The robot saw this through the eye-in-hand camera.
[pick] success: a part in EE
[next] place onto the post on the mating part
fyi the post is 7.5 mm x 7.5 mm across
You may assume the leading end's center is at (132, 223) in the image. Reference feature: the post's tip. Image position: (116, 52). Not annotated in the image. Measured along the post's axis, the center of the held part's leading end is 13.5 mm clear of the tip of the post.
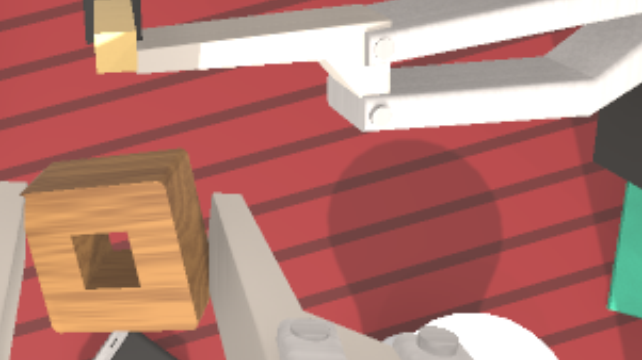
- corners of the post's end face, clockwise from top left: (94, 34), (135, 31), (138, 70), (96, 73)
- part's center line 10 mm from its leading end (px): (114, 248)
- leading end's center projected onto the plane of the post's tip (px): (129, 190)

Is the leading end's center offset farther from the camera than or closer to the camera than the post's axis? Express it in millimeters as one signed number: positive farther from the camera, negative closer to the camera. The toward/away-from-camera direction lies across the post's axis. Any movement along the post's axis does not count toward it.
+27.6

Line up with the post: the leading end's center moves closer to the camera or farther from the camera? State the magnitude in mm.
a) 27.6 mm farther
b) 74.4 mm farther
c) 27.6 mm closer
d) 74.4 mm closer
c

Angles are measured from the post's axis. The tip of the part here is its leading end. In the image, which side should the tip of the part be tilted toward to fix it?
Left

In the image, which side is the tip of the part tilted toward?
Right

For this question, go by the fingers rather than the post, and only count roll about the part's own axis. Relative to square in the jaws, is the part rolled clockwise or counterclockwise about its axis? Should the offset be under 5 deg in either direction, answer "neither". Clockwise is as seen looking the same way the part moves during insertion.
counterclockwise

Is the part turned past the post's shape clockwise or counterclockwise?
counterclockwise

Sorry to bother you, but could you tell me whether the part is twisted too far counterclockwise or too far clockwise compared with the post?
Counterclockwise
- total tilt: 20.0 deg
